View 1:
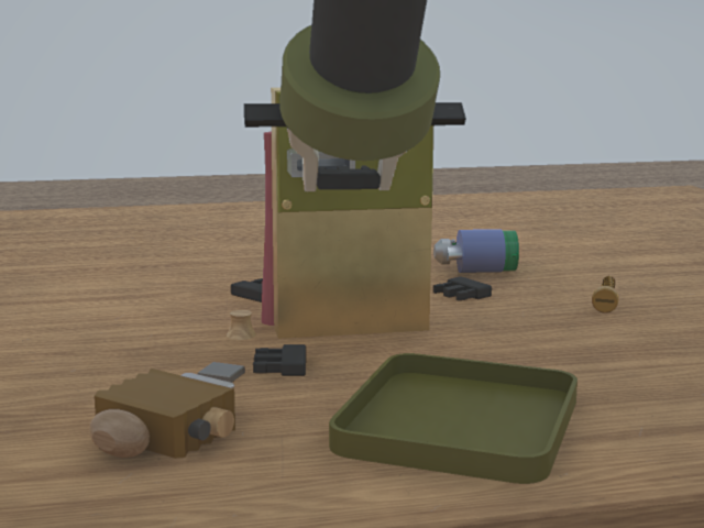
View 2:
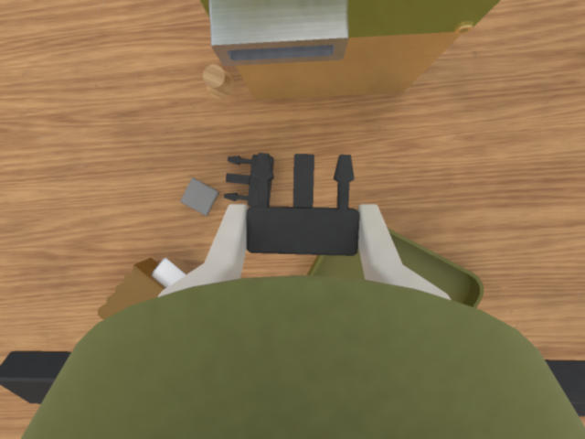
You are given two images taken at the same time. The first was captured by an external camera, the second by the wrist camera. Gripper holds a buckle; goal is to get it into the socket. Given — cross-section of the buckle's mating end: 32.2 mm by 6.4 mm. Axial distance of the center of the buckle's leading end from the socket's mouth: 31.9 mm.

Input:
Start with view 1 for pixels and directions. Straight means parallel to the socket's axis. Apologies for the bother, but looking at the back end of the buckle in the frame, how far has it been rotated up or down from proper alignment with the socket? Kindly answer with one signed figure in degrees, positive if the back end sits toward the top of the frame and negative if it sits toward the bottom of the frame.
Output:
-2°

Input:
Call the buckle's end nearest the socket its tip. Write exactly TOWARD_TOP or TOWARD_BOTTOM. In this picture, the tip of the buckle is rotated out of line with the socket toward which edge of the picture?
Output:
TOWARD_TOP

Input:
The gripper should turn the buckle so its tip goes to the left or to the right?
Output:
So the tip goes to the left.

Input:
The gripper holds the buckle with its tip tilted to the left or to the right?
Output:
The tip is tilted to the right.

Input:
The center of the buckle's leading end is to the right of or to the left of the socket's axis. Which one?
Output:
right

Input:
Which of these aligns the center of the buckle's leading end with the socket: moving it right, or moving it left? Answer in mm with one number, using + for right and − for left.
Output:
-6.3
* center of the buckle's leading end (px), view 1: (342, 171)
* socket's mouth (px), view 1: (323, 164)
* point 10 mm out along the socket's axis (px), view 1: (326, 167)
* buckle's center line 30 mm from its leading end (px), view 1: (348, 181)
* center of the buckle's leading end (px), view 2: (304, 154)
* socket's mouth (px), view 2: (281, 53)
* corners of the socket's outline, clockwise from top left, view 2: (226, 50), (335, 44), (332, 55), (231, 60)
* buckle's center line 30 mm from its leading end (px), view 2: (301, 246)
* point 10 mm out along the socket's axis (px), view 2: (282, 85)
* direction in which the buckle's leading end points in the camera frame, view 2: [0.02, -0.99, -0.12]
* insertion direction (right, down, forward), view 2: [-0.04, -1.00, -0.09]
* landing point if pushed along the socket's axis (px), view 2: (300, 50)
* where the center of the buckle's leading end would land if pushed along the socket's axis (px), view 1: (333, 163)

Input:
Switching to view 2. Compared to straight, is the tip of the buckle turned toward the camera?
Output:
Yes

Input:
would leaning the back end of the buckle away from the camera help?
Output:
no
